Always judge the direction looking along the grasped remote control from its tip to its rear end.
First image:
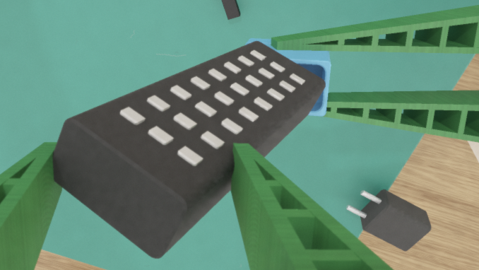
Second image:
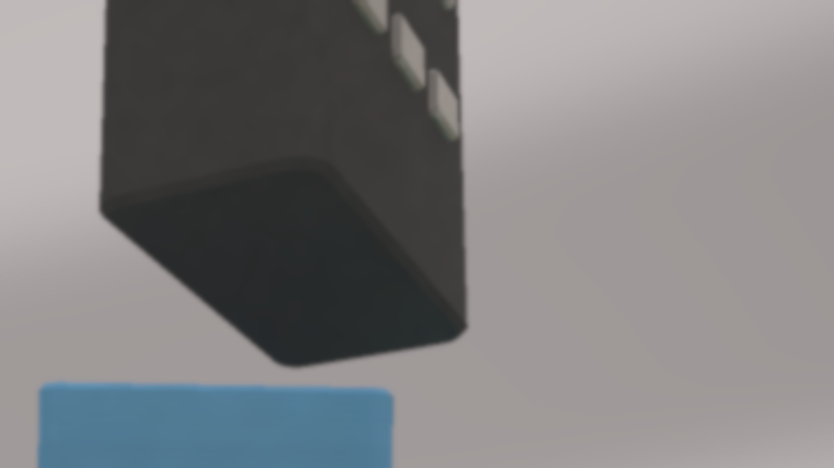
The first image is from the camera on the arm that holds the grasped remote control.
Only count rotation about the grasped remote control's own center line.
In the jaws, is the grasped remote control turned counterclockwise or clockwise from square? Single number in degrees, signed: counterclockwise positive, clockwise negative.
24.5
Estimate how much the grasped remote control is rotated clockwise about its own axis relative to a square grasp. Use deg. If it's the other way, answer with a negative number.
-24.5
